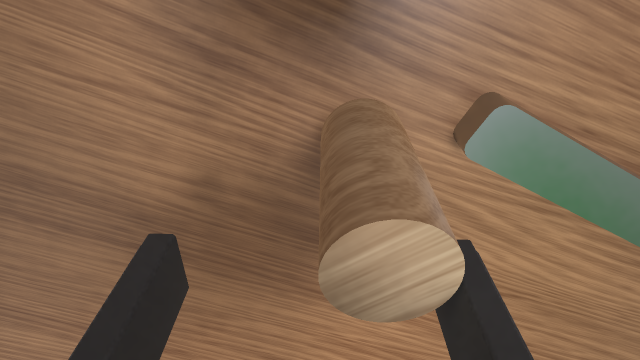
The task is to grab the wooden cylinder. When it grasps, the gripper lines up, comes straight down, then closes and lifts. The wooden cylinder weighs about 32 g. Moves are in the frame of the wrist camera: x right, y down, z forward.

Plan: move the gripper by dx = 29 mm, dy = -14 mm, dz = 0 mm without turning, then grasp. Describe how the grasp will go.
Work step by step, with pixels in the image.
Open fingertips: (289, 209) and (541, 214)
Their height above the table: 47 mm
Way in: clear.
The fingers overlap it by 22 mm from their tips.
Width at the pads: 32 mm
Once gripped, the pads press on it head-on.
Weight: about 32 g
Center of mass: (372, 188), 1 mm horizontally from the middle of where it's gripped
The pads can hold that.
Answer: It's held firmly, and lifts cleanly.

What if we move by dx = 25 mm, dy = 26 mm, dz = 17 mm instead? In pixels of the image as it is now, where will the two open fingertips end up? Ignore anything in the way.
(283, 332) and (497, 336)
